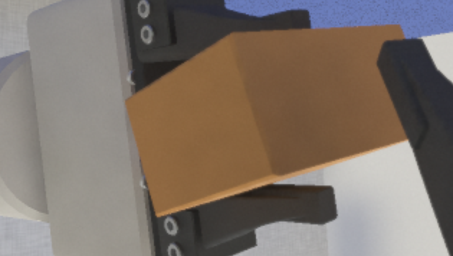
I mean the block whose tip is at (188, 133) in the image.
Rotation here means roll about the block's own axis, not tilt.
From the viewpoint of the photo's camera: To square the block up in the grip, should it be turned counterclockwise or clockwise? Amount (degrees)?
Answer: 15° clockwise
